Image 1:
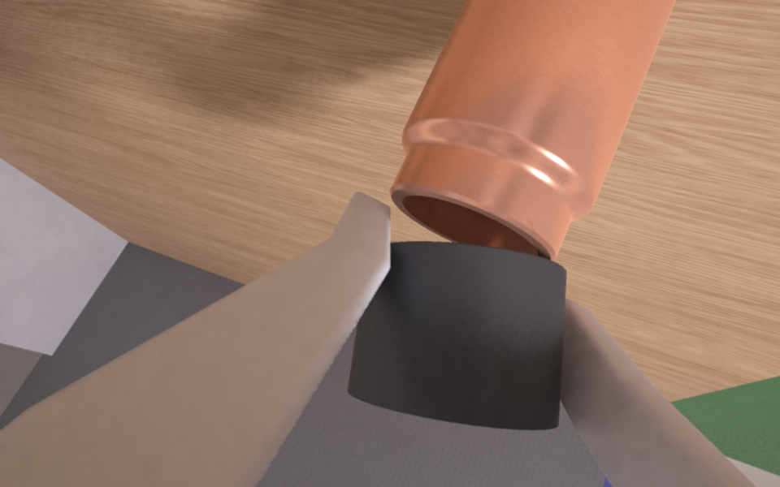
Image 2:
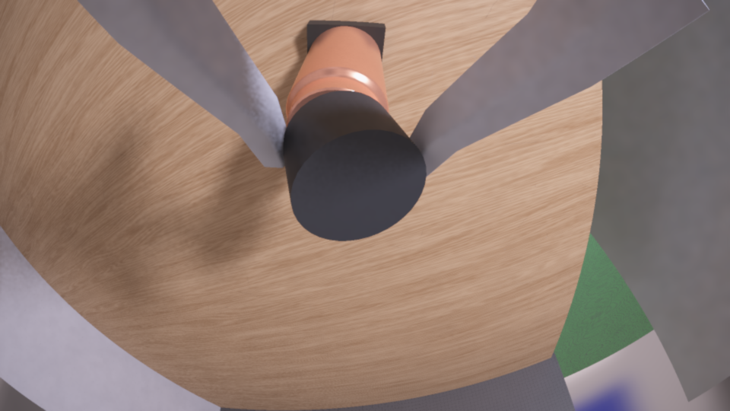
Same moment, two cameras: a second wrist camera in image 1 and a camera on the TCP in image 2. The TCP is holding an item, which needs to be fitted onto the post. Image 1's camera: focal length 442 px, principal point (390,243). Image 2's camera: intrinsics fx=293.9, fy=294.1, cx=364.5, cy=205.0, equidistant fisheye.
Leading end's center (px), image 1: (463,264)
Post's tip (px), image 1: (467,230)
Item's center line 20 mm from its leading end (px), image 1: (454,351)
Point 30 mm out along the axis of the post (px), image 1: (414,349)
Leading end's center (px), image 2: (339,143)
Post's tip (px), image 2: (334,132)
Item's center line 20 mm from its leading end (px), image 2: (352,172)
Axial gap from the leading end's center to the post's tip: 8 mm
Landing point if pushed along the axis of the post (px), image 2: (340,132)
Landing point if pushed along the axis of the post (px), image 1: (476,234)
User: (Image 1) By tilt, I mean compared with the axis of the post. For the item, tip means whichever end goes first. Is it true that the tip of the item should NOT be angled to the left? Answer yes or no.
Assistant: yes
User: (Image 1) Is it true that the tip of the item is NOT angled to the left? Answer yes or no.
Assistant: no
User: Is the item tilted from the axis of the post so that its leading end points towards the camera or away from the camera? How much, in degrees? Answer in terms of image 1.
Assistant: 1 degree away
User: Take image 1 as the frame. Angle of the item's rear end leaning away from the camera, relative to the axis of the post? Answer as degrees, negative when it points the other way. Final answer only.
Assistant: -1
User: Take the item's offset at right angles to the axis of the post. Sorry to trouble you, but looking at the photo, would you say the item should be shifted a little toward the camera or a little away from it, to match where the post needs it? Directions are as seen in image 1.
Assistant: toward
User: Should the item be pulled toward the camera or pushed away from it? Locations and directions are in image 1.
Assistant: pulled
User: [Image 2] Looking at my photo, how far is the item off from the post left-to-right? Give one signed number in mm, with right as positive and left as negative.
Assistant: +2 mm
